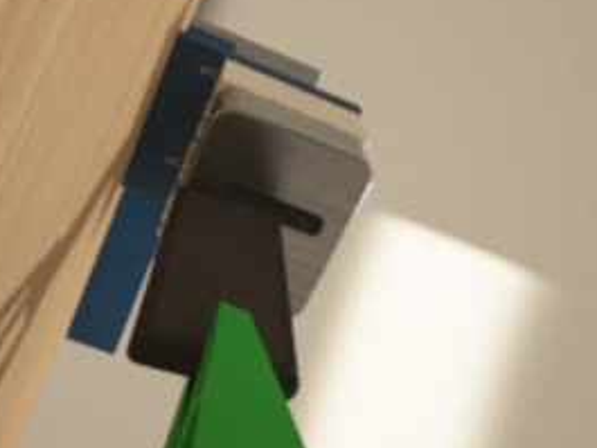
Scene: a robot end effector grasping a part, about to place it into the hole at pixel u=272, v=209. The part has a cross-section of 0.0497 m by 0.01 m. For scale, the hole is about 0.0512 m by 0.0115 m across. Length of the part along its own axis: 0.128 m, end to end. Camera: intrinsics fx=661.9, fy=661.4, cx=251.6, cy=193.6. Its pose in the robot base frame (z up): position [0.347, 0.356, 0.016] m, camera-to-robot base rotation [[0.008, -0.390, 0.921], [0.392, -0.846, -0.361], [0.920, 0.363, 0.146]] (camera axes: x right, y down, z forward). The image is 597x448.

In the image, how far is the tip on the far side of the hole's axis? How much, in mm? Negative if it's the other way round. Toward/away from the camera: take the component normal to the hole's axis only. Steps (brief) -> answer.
Tip at x=227, y=207, hole at x=272, y=209
Gap along the axis ≈ 0.5 mm
Pushed straight in, it lands at x=227, y=206
Its miss has a component of 1.2 px towards the camera
Scale that way ≈ 1.97 px/mm
Offset = 1.2 / 1.97 = 0.6 mm
Answer: -0.6
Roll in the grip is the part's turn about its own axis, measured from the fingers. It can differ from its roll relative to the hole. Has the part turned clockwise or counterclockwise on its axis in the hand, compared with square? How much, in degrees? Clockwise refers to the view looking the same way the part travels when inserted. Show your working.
Across its tip, its midline runs from x=178, y=192 to x=275, y=221
Square in the fingers, that would run from x=180, y=188 to x=274, y=225
So it's rolled about 6° counterclockwise
Answer: counterclockwise, 6 degrees
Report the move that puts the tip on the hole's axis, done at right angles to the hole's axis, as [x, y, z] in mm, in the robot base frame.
[-0.1, 7.0, 19.5]
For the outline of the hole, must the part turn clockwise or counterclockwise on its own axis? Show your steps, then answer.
Across its tip, its midline runs from x=178, y=192 to x=275, y=221
Matched to the hole, that would run from x=180, y=188 to x=274, y=225
So it's rolled about 6° counterclockwise
Answer: clockwise
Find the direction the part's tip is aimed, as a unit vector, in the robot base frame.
[1.00, -0.06, 0.01]
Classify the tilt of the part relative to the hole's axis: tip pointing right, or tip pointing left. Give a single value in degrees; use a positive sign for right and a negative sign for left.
-1
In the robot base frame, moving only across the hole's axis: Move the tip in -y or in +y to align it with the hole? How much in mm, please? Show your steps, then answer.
Move right ≈ 20.7 mm, along [0.00, 0.36, 0.93]
Move away from the camera ≈ 0.6 mm, along [0.01, -0.93, 0.36]
y: 20.7 × 0.36 + 0.6 × -0.93 = 6.9 mm
Answer: +y, 6.9 mm
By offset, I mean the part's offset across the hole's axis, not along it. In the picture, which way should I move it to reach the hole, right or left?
right
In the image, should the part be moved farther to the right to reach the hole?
Yes
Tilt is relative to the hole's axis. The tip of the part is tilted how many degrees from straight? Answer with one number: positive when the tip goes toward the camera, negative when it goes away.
-4°
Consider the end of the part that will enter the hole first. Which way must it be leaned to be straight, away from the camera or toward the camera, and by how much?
Toward the camera, 4°
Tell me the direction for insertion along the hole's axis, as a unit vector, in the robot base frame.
[1.00, 0.01, 0.00]
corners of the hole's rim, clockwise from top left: x=225, y=178, x=327, y=218, x=317, y=238, x=216, y=199
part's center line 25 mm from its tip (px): x=225, y=228
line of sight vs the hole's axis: 25 degrees
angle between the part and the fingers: 0 degrees
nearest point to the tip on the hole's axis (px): x=272, y=209
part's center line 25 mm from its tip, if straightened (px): x=225, y=231
